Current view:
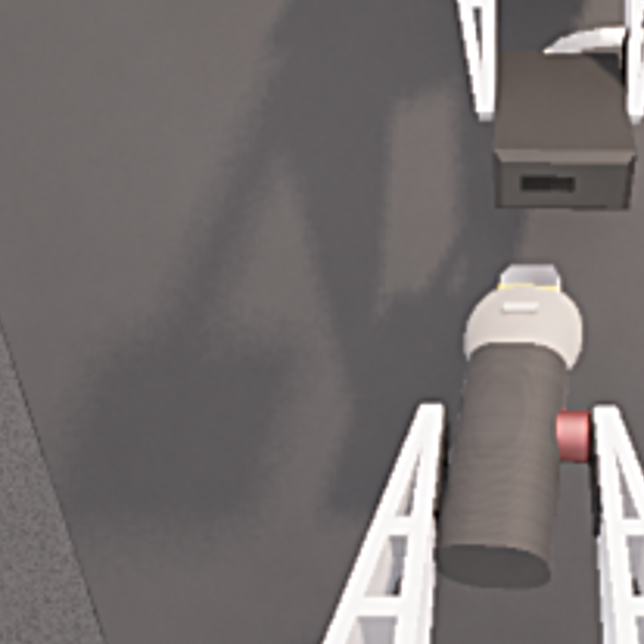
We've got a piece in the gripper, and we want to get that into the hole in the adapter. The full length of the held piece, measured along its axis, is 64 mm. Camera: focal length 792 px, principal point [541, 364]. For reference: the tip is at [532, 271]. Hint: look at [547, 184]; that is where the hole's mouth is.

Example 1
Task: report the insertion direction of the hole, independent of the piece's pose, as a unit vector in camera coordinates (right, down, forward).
[-0.01, -0.72, 0.70]
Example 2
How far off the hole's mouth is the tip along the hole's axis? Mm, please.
27.7 mm
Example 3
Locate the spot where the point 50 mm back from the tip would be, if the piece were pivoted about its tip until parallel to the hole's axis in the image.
[533, 468]
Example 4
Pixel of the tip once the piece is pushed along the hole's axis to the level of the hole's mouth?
[531, 194]
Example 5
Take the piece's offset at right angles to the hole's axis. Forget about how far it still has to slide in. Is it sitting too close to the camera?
No
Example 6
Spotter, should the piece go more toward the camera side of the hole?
Yes
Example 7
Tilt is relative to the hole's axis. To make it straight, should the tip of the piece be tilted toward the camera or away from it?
The tip should be tilted 7° away from the camera.
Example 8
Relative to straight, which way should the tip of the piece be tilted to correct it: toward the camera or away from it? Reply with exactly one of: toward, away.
away
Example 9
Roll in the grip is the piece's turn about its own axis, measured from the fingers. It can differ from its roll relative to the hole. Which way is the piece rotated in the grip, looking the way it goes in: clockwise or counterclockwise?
counterclockwise
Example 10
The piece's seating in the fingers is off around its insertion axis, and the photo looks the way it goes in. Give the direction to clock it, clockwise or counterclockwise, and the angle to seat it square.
clockwise, 7°
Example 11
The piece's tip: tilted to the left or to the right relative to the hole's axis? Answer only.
Right
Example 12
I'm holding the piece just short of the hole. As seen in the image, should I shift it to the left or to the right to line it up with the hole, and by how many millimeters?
To the right, 3.6 mm
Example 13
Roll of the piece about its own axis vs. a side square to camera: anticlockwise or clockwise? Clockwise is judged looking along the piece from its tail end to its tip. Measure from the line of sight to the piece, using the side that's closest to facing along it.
Anticlockwise
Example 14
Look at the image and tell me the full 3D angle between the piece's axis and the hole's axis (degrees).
10°
